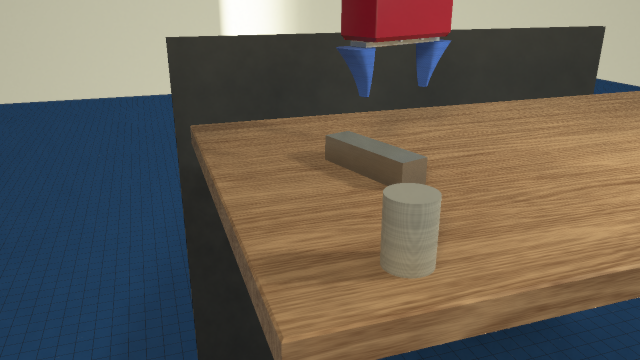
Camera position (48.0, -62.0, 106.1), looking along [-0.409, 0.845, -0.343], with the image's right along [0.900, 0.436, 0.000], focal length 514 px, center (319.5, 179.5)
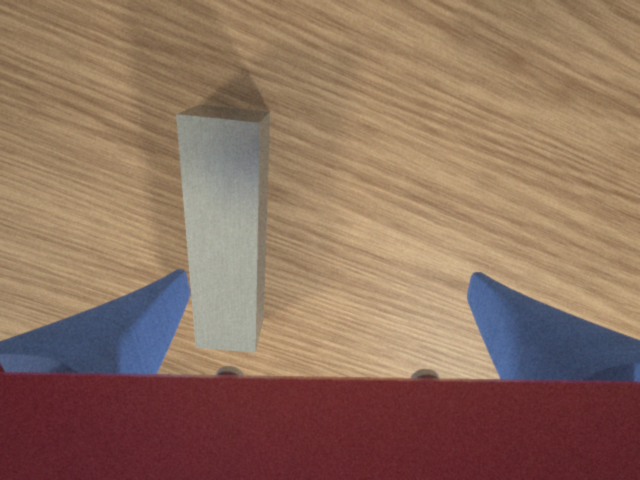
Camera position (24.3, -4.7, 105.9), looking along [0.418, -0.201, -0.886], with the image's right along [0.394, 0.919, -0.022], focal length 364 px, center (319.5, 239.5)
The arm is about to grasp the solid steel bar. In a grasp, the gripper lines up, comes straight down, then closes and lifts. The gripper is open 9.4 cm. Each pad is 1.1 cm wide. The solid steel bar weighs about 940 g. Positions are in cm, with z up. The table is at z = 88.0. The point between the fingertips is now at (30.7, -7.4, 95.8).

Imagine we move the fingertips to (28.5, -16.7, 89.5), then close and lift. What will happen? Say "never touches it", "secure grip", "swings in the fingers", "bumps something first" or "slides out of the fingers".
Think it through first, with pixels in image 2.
Open fingertips: (54, 237) and (235, 238)
Their height above the table: 1.5 cm
Way in: a finger hits the solid steel bar at (231, 243).
Answer: bumps something first
